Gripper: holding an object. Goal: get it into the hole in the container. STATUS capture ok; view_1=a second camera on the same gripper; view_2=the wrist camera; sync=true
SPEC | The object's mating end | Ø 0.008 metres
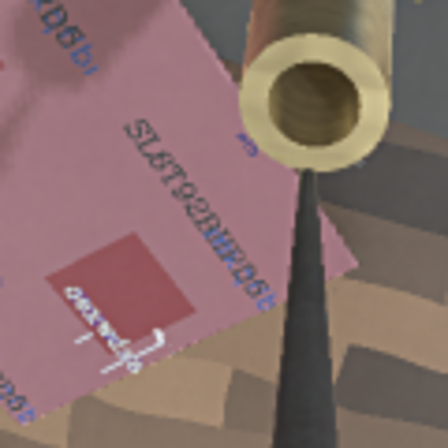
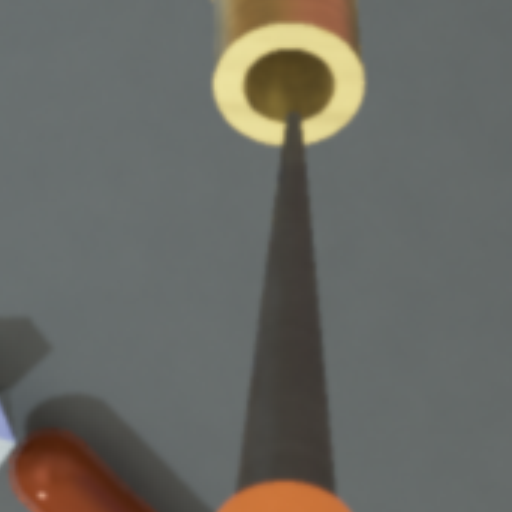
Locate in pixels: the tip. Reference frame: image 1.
[308, 175]
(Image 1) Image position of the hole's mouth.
[314, 105]
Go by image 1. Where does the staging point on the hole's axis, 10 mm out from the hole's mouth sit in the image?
[308, 164]
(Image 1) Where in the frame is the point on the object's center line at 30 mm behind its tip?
[305, 412]
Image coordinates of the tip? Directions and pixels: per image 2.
[293, 119]
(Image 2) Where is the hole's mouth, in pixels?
[289, 86]
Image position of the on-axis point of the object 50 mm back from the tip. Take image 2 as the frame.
[286, 488]
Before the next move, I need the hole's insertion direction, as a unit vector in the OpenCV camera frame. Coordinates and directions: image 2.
[-0.05, -0.81, 0.58]
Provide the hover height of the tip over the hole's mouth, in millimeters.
7.8 mm
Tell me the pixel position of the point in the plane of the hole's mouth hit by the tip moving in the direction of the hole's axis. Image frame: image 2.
[291, 65]
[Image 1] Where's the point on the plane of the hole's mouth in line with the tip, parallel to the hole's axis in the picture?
[312, 128]
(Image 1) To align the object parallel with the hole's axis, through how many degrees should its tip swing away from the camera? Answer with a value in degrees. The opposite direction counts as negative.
+7
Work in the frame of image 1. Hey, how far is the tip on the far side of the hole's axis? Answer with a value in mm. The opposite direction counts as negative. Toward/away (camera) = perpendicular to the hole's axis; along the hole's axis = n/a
+2.5
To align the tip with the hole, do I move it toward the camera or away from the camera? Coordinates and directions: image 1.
toward
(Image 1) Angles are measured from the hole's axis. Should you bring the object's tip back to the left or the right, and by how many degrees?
The right, 3°
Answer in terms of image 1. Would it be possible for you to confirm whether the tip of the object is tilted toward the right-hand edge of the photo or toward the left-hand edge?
It is tilted toward the left-hand edge.
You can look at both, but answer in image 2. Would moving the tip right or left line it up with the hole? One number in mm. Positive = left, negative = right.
+0.3
